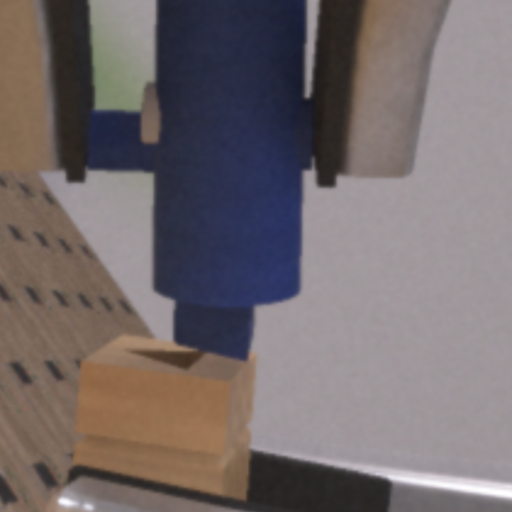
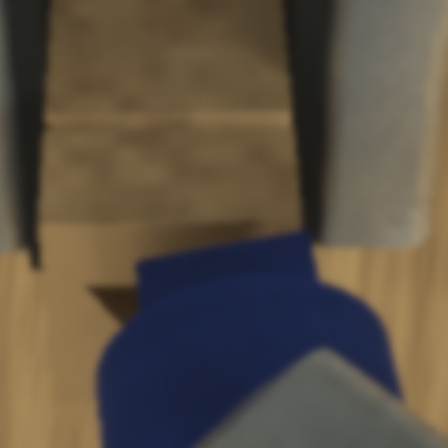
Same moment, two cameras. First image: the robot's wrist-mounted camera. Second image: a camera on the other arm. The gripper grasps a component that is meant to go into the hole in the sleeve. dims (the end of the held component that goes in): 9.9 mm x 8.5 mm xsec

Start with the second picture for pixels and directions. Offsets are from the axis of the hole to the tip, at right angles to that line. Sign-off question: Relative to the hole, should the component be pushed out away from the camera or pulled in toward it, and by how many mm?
Out away from the camera, 6.5 mm

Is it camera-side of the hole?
Yes.
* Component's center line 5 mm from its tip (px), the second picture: (239, 345)
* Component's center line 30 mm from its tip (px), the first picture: (230, 72)
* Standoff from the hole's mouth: 2.5 mm
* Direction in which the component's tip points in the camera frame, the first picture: [-0.02, 1.00, 0.07]
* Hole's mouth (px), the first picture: (172, 356)
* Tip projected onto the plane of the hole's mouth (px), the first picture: (223, 370)
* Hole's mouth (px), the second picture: (171, 317)
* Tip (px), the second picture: (227, 274)
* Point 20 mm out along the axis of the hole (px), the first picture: (186, 179)

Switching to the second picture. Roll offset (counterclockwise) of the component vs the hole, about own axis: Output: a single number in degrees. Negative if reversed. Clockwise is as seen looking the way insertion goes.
8
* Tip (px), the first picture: (225, 347)
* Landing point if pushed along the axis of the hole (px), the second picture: (226, 241)

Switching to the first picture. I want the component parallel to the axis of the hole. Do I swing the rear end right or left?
Right

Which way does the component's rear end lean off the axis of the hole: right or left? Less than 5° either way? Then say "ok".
ok
